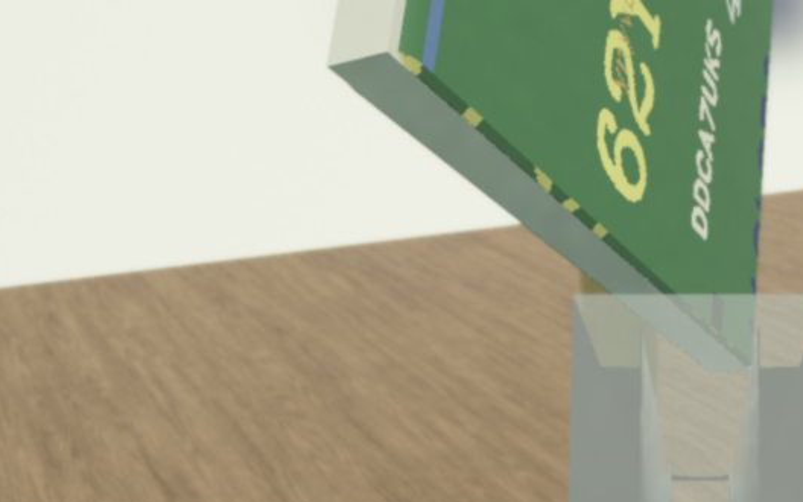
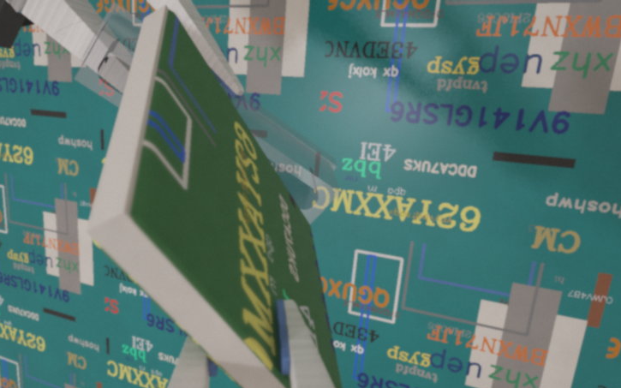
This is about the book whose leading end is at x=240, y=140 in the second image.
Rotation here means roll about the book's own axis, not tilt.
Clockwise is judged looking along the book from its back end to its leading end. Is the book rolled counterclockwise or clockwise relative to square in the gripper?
Counterclockwise
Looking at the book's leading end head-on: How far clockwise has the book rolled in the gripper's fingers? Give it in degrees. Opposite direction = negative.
28
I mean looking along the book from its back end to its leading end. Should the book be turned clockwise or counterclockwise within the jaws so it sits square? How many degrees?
Clockwise, 28 deg
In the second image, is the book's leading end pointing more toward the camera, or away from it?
Away
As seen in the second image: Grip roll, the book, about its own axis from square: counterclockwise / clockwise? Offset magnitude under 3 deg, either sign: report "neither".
Counterclockwise
